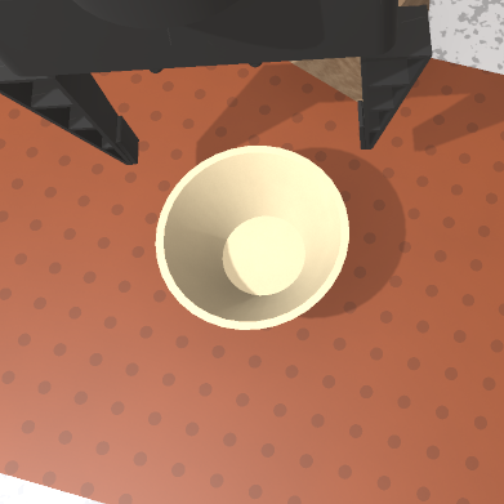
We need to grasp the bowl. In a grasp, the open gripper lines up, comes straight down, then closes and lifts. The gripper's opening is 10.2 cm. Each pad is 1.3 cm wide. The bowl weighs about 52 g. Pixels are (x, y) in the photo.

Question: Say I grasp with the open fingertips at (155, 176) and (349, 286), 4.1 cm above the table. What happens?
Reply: The fingers miss it, and close on air.
